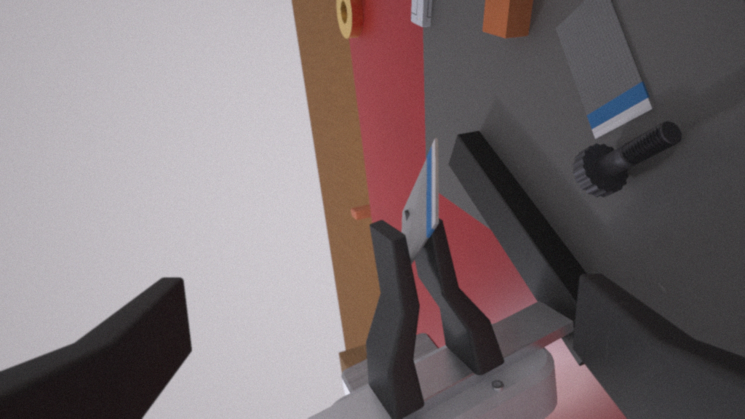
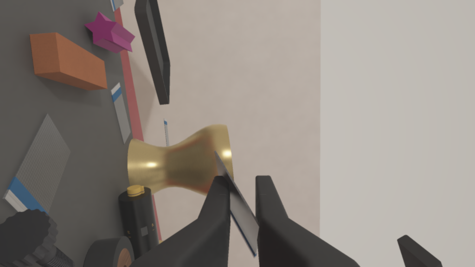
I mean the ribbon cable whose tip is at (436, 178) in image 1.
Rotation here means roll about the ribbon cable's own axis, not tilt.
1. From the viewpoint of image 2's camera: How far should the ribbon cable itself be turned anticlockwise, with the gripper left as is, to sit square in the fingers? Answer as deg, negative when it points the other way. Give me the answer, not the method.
-29
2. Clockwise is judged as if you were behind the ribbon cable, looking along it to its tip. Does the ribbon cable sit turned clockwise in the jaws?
no
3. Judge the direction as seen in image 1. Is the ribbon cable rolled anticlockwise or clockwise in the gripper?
clockwise
